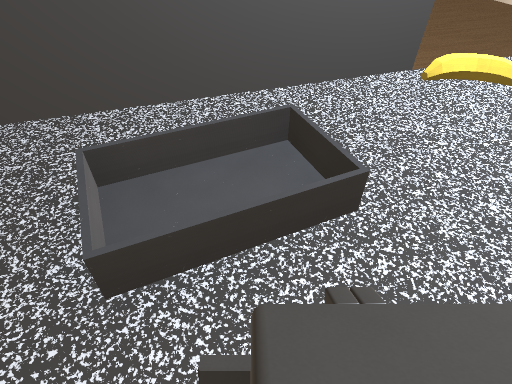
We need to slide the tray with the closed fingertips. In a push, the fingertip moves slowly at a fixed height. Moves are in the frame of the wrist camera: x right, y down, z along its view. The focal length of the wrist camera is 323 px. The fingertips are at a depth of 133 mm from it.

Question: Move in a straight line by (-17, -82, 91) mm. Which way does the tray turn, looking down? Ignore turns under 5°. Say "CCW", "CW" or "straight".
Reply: CCW

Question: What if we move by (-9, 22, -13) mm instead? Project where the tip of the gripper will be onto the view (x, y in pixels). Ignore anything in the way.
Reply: (332, 374)

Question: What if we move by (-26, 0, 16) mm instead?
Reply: (283, 291)

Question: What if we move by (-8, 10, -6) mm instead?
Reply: (332, 335)

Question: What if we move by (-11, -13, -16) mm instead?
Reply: (330, 282)

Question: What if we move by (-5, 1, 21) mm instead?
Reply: (325, 290)

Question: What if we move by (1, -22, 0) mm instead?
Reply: (351, 251)

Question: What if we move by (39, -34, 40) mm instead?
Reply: (399, 213)
